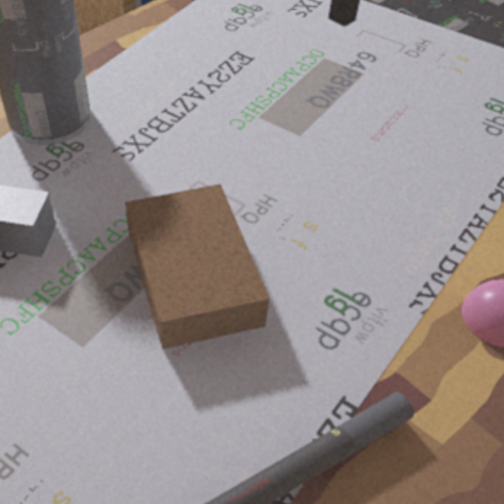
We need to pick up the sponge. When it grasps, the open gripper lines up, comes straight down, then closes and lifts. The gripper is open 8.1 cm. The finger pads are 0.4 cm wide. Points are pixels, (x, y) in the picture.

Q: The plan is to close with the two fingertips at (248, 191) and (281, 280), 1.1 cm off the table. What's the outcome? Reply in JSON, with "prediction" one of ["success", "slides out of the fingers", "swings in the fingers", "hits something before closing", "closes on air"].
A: {"prediction": "closes on air"}
